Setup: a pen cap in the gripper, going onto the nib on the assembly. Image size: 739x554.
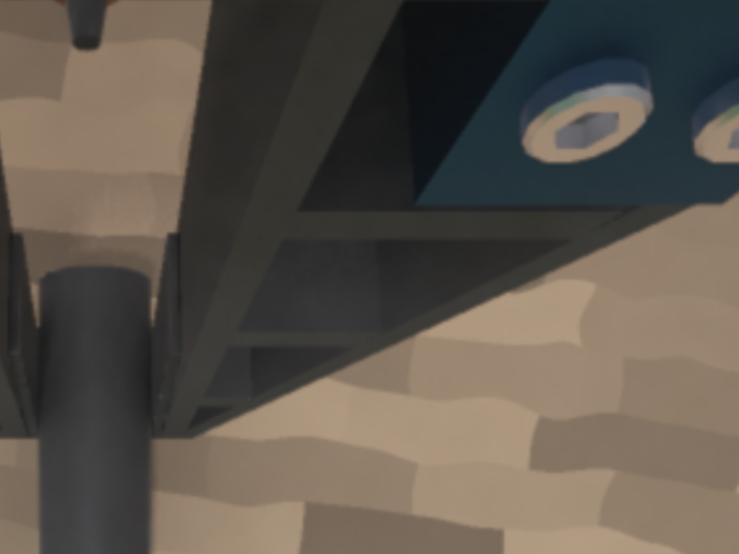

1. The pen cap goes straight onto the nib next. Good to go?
No. Move the pen cap 1 mm left and 14 mm closer to the camera. Then guide it straight on.
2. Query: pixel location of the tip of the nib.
(86, 43)
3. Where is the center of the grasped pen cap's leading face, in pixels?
(94, 281)
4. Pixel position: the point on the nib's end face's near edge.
(86, 34)
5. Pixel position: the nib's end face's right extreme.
(101, 43)
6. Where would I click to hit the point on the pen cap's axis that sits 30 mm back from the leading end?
(94, 501)
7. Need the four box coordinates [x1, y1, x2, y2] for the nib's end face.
[72, 35, 101, 51]
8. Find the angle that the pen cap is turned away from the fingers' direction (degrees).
103°
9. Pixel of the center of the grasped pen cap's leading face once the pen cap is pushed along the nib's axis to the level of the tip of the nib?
(94, 102)
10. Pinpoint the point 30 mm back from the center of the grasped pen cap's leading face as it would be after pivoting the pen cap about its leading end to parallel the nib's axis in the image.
(94, 501)
